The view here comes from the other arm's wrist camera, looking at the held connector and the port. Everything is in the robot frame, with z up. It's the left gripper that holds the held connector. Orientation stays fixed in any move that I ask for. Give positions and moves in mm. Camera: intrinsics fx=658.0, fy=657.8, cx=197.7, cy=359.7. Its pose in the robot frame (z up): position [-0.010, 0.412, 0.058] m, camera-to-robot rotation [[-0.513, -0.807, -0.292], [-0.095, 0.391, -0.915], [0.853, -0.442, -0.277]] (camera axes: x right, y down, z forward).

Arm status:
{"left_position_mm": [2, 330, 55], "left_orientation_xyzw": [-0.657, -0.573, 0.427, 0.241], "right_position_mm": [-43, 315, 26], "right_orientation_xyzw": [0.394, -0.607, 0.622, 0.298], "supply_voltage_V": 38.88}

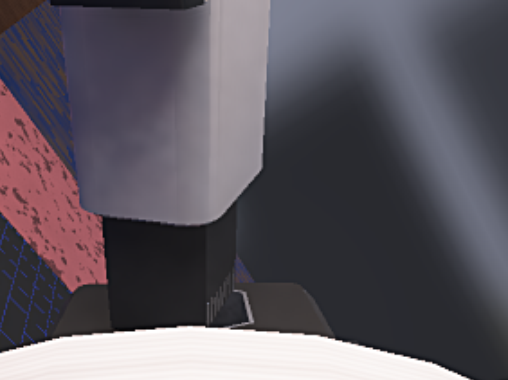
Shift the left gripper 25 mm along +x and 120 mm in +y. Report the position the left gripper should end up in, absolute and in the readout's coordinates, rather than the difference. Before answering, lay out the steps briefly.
Now at [2, 330, 55]
Move by [25, 120, 0]
x: 2 + 25 = 27
y: 330 + 120 = 450
z: 55 + 0 = 55
Answer: [27, 450, 55]
